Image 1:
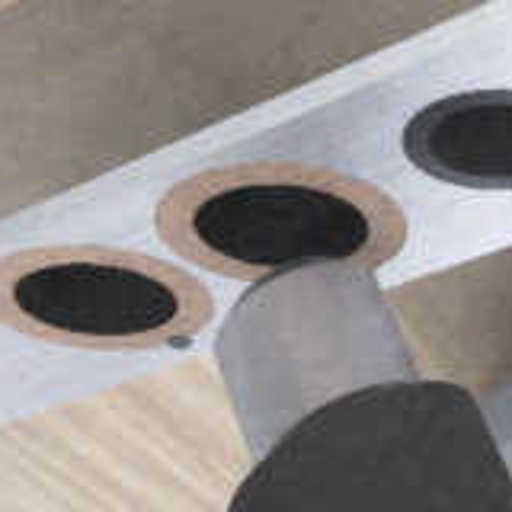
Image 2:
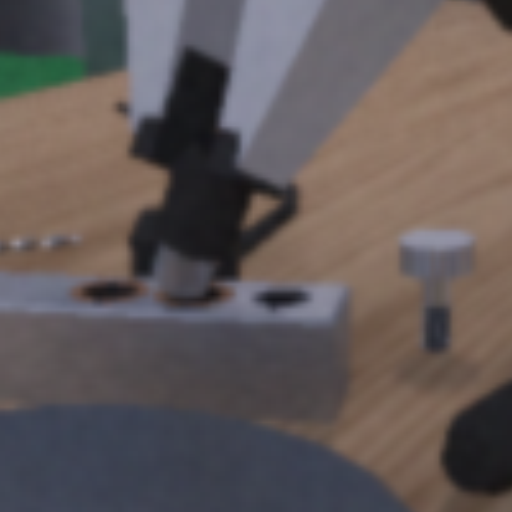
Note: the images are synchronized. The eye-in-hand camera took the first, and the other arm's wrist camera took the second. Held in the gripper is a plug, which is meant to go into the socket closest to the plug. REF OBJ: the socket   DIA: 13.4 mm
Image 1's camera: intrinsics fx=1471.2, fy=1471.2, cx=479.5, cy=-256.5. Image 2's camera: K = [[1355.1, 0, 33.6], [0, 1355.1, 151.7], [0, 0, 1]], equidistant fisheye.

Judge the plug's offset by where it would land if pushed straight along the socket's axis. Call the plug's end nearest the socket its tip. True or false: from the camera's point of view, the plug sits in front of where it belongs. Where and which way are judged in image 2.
True
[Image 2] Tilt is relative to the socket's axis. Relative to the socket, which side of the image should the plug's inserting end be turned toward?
Right
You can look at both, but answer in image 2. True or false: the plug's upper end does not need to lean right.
true
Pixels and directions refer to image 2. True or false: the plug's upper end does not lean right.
false
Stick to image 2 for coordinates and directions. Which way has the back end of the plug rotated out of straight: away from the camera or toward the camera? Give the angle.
Toward the camera, 19°
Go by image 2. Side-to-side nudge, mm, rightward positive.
3.7 mm
